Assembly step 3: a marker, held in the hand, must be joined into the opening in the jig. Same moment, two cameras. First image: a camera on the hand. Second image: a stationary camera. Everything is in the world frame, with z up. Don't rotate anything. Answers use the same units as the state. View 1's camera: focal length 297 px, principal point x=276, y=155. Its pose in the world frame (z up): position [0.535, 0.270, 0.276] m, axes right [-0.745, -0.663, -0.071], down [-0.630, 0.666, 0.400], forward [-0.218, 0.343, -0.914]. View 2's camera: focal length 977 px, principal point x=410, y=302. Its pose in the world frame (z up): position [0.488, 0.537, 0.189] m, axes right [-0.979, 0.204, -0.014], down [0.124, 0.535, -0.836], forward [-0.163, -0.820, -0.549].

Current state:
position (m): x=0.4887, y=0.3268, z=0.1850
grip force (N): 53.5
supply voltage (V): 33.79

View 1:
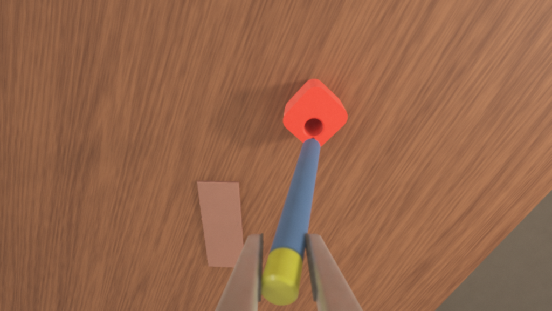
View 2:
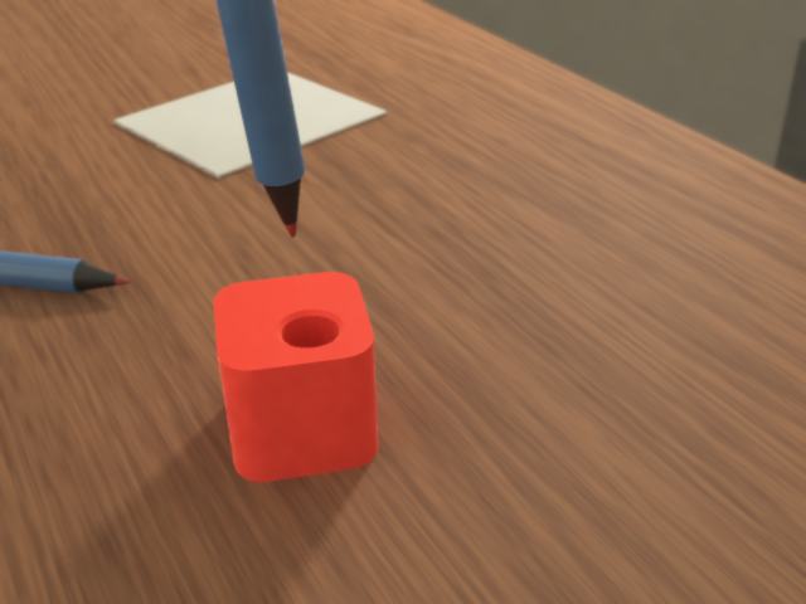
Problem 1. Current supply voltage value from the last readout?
33.79 V
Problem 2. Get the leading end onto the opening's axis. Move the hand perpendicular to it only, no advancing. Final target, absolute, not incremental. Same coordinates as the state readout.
x=0.4864, y=0.3271, z=0.1850
